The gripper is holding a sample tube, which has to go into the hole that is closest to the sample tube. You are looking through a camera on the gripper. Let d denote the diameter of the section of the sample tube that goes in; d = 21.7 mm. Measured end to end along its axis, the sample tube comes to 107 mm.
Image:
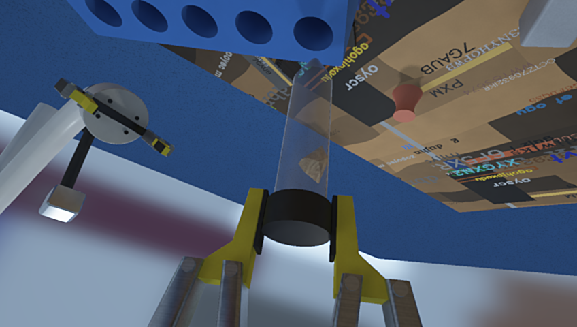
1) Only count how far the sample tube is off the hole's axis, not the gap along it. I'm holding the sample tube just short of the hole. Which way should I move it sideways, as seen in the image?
Left.

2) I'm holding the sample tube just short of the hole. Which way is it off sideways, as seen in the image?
Right.

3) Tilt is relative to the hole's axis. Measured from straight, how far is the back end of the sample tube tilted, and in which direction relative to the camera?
13°, toward the camera

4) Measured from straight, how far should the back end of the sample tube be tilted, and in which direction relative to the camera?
13°, away from the camera

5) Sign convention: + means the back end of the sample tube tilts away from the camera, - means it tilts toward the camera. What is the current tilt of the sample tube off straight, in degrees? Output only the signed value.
-13

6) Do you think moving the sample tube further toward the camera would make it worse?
No

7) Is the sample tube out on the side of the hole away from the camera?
Yes

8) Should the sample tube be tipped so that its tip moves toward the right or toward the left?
Its tip should move toward the right.

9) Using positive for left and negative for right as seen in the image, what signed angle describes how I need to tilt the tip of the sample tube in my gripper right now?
-6°

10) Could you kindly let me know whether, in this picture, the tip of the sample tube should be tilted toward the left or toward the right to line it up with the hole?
The tip should be tilted toward the right.
